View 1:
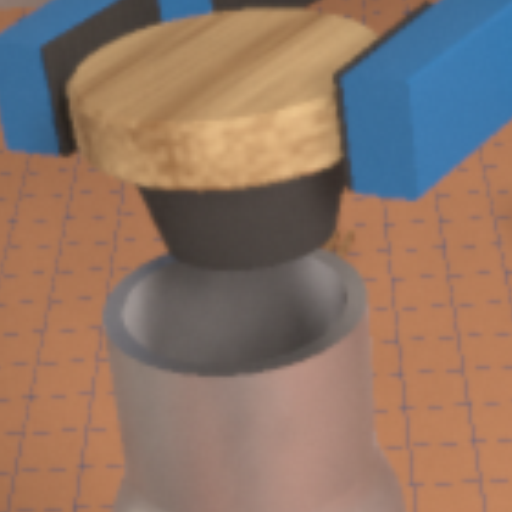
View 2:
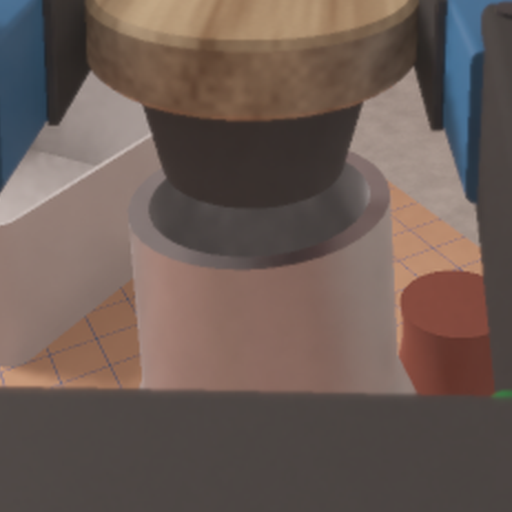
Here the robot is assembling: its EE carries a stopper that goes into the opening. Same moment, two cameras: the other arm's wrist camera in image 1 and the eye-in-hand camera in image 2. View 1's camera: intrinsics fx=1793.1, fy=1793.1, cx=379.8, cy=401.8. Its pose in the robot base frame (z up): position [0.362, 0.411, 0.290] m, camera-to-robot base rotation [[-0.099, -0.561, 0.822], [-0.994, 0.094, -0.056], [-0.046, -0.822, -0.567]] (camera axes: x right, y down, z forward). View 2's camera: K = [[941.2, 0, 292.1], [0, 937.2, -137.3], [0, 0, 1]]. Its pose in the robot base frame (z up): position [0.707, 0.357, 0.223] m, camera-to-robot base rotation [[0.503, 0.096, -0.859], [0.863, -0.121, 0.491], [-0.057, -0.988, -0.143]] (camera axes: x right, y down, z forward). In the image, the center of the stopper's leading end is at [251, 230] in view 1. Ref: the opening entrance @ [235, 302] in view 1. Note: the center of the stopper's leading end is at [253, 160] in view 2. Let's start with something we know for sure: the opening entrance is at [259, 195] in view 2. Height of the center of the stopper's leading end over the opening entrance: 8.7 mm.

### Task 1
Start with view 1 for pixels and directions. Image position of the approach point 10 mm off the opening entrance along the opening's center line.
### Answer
[228, 243]
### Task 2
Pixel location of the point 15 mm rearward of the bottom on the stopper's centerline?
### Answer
[237, 135]
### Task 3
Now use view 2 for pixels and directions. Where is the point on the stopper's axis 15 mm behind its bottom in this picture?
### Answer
[253, 60]
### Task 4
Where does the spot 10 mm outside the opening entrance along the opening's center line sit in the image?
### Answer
[255, 132]
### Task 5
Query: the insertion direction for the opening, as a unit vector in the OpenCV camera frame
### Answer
[0.06, 0.99, 0.14]
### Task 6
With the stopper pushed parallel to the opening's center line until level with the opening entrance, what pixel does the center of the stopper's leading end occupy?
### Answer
[257, 217]
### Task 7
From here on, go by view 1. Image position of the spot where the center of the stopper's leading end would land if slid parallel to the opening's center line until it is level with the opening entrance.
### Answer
[256, 281]
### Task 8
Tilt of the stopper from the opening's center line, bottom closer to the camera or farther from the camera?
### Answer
closer
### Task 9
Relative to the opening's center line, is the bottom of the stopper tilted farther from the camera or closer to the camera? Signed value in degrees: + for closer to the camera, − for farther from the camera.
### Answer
4
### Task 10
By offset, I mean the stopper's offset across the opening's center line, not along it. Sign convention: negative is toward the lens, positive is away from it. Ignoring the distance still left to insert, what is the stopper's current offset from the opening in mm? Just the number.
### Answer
5.4
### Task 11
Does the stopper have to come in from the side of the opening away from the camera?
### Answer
Yes
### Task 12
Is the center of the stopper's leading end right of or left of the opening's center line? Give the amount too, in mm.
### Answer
3.4 mm right
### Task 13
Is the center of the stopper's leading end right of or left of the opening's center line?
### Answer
right
